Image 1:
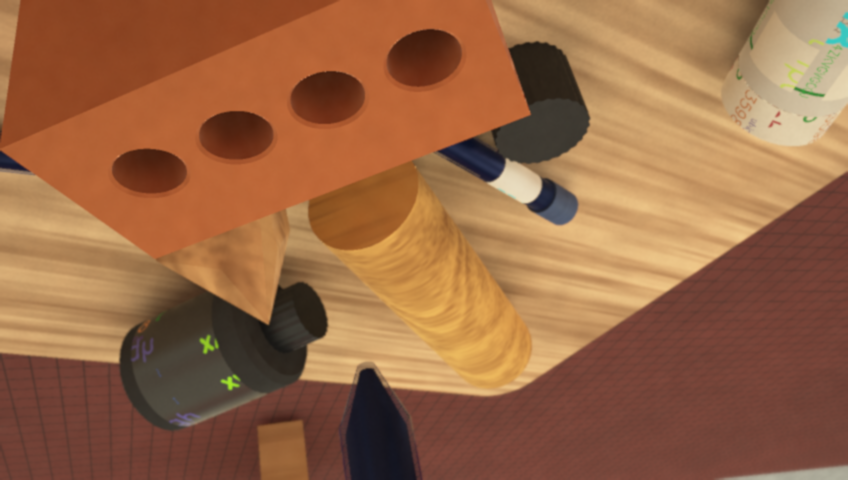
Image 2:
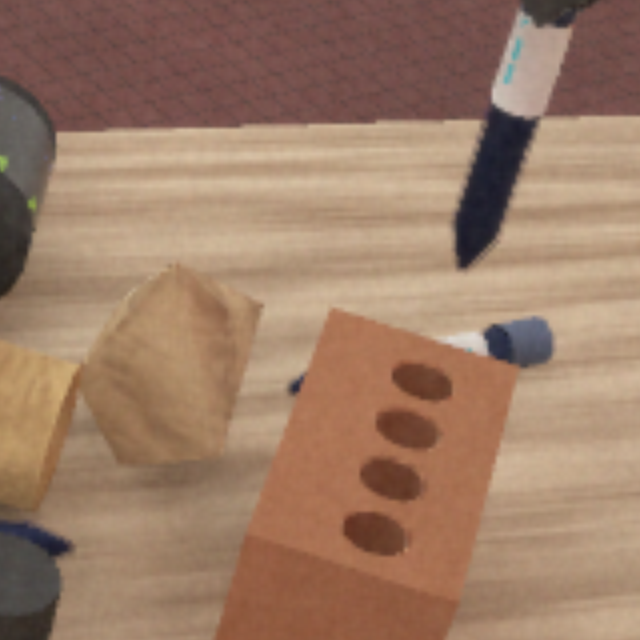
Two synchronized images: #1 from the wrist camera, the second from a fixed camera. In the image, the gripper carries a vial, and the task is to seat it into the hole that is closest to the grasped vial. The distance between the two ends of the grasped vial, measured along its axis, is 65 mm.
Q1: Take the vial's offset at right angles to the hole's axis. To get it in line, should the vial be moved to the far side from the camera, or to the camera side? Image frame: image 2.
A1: To the camera side, 0.6 mm.
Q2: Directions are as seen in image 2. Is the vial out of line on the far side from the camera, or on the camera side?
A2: On the far side from the camera, 0.6 mm.
